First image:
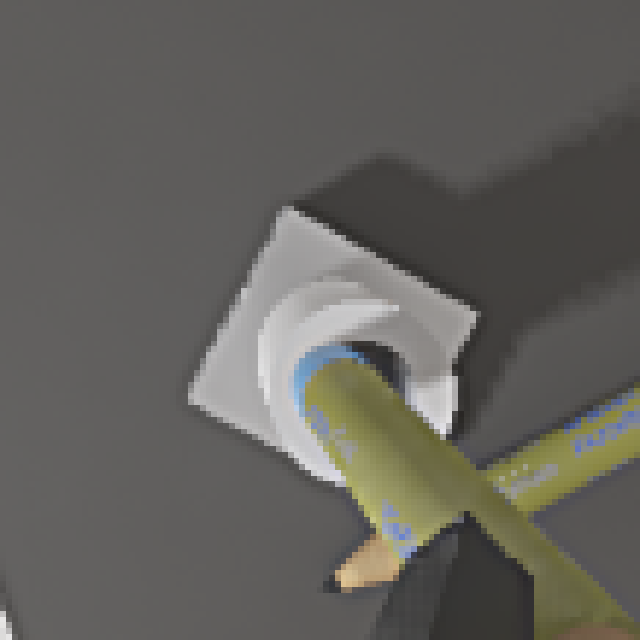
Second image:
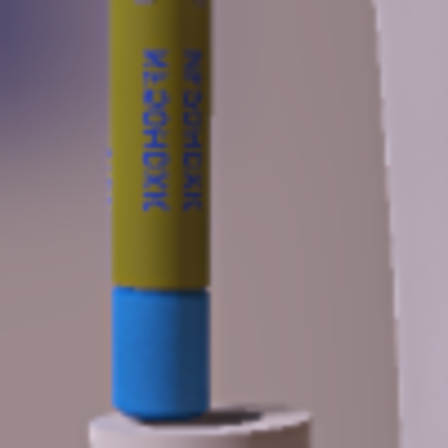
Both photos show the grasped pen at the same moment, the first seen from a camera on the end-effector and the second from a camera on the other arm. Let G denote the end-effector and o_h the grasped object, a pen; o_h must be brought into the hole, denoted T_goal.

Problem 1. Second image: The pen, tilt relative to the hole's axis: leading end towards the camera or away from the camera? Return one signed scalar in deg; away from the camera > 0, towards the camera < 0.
2

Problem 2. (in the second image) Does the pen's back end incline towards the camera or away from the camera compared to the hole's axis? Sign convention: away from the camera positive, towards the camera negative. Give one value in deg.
-2

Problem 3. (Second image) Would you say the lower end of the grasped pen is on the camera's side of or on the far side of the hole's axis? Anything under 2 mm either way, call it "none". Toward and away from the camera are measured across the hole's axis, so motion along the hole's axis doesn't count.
none

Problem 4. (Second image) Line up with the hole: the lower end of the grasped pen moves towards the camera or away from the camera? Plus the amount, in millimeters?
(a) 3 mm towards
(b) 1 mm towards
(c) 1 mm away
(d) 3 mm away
b

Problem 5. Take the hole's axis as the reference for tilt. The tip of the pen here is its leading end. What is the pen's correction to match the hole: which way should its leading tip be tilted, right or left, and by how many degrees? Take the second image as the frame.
Right, 3 degrees

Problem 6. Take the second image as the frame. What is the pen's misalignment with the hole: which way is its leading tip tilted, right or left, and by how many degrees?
Left, 3 degrees
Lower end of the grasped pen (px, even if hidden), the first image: (330, 385)
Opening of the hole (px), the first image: (362, 395)
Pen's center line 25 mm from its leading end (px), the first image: (356, 416)
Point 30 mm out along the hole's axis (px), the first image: (385, 424)
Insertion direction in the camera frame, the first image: [-0.15, -0.21, 0.96]
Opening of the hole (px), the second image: (200, 418)
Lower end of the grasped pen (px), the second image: (161, 414)
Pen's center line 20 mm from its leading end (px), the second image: (161, 231)
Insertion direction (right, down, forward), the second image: [0.02, 0.96, 0.28]
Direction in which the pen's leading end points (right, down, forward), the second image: [-0.04, 0.95, 0.31]
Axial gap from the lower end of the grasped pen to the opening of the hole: 0 mm
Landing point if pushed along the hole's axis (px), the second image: (161, 418)
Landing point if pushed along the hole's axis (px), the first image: (330, 384)

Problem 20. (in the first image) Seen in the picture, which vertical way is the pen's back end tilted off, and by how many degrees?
Down, 2°

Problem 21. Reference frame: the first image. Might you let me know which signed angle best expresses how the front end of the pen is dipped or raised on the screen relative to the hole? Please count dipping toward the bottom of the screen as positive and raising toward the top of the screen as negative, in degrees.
-2°

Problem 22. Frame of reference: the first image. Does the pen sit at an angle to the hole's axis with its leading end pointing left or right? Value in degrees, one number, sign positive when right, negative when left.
-3

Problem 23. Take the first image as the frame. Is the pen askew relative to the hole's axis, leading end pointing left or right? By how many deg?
Left, 3 degrees

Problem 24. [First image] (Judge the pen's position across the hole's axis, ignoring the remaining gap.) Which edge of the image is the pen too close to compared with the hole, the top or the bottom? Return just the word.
top

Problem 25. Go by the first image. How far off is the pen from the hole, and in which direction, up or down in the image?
1 mm up
